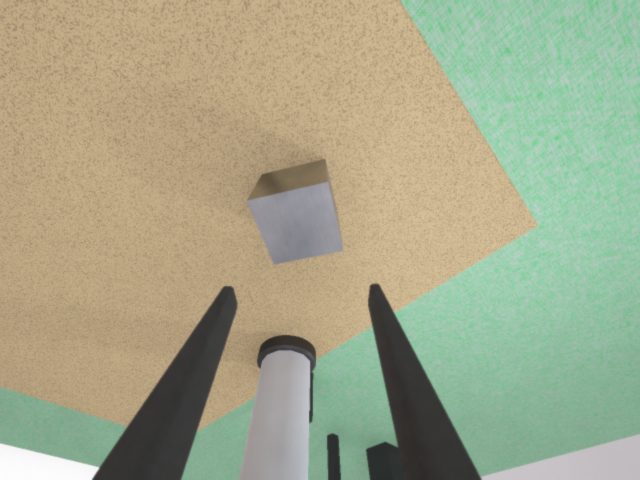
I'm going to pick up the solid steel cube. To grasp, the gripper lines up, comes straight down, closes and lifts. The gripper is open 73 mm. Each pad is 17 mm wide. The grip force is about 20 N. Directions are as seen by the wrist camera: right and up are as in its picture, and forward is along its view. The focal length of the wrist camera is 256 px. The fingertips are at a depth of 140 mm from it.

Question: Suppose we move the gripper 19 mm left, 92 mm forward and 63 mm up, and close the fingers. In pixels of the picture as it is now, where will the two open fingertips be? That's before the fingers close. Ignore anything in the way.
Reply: [248, 204] and [328, 203]

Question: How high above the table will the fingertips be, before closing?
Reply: 33 mm

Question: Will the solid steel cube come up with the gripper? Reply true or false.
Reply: false

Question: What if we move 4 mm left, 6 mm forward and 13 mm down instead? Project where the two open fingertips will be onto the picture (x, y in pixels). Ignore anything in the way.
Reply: [232, 316] and [359, 314]

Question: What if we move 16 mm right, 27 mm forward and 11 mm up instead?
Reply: [274, 270] and [385, 268]

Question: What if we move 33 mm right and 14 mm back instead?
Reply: [292, 302] and [440, 300]

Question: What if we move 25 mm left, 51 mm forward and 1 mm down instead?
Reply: [225, 282] and [322, 281]

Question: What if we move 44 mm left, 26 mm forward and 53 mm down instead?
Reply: [181, 368] and [293, 366]

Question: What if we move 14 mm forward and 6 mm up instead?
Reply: [243, 280] and [364, 278]

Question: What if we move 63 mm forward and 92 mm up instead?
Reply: [261, 163] and [353, 161]

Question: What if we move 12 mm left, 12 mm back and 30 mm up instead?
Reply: [204, 241] and [349, 238]
